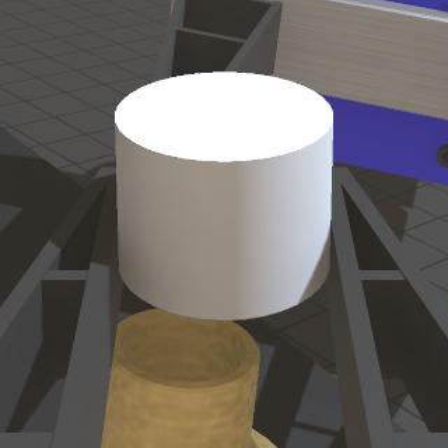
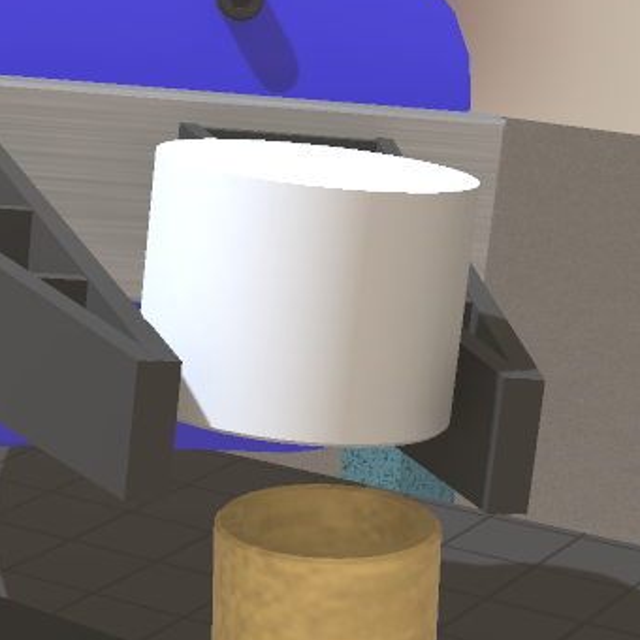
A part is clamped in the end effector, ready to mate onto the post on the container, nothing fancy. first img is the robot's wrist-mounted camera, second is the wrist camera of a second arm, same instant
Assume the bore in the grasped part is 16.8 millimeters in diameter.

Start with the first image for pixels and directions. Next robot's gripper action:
Tilt the part's top 5° right and 3° away from the camera, pivoting on its leading end. Shift the part 0.3 cm left and 0.2 cm toward the camera. Then slide it straight on.
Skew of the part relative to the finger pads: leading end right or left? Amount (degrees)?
0°
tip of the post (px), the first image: (183, 345)
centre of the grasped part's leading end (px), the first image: (224, 262)
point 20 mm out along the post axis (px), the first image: (201, 165)
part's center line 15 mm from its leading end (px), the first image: (224, 128)
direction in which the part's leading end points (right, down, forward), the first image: [0.00, 0.96, 0.28]
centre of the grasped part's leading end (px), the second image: (290, 407)
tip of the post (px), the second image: (327, 519)
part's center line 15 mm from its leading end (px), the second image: (315, 189)
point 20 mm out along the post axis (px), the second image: (337, 241)
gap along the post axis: 0.9 cm
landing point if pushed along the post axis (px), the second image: (287, 530)
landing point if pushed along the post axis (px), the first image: (215, 340)
